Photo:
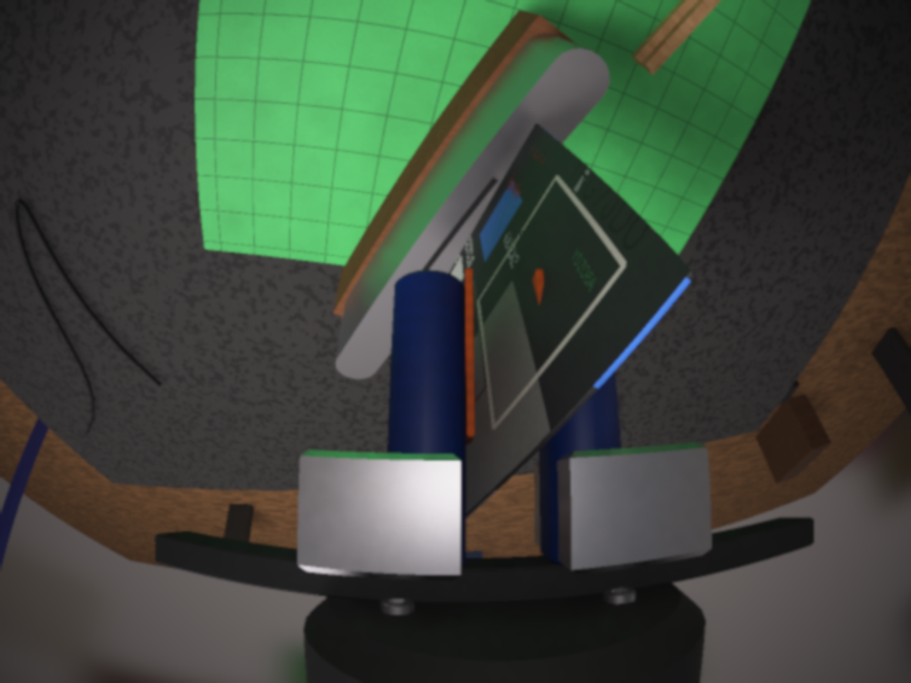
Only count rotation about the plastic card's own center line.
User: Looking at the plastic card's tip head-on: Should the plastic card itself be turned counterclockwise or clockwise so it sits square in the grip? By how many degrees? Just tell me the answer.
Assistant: clockwise, 27°

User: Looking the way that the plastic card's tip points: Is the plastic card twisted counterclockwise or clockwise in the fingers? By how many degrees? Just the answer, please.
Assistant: clockwise, 27°

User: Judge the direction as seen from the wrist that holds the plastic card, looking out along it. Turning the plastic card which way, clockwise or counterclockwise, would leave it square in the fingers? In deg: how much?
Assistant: counterclockwise, 27°
